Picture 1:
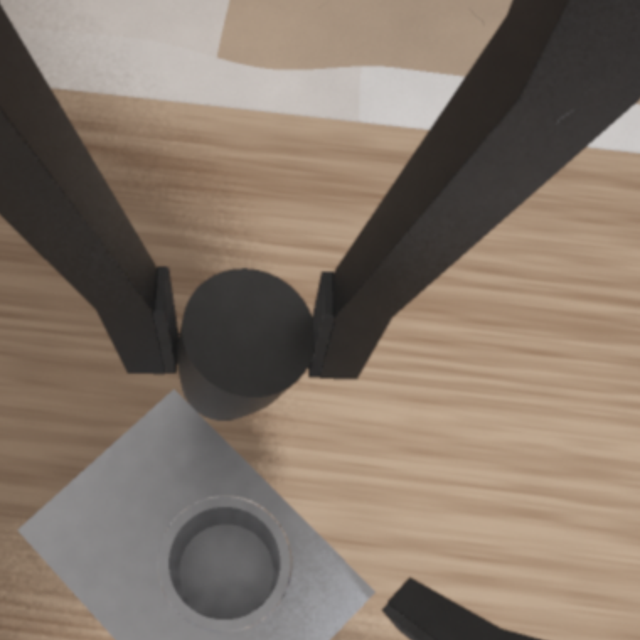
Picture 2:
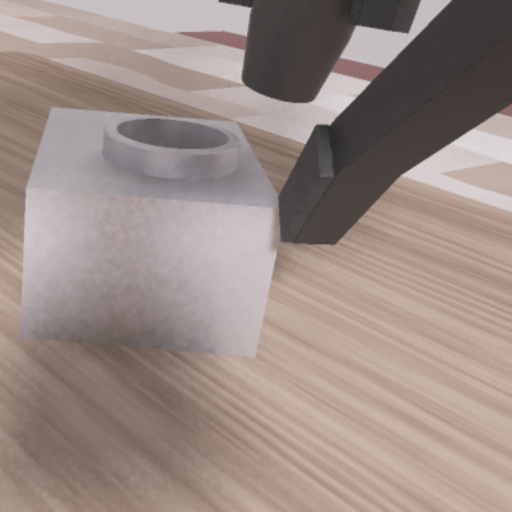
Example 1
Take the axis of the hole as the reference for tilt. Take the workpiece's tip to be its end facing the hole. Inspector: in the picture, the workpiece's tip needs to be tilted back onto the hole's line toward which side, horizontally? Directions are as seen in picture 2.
Right

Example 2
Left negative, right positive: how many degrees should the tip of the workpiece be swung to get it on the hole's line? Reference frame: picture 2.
8°

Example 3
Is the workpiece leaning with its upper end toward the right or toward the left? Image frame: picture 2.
Its upper end is leaning toward the right.

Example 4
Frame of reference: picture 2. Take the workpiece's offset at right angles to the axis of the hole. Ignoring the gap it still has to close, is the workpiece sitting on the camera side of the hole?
No

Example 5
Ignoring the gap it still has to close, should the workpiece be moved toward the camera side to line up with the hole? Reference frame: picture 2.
Yes

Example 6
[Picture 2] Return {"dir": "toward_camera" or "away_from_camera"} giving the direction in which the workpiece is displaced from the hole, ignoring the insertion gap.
{"dir": "away_from_camera"}

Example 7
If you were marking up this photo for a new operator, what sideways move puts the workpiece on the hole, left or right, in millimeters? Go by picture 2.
Left, 23 mm

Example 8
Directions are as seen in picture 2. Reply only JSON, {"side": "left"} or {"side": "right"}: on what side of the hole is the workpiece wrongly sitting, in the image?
{"side": "right"}

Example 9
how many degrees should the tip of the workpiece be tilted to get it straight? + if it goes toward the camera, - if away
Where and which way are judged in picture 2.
+7°

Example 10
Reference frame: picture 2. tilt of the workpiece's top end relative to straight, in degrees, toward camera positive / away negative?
+7°
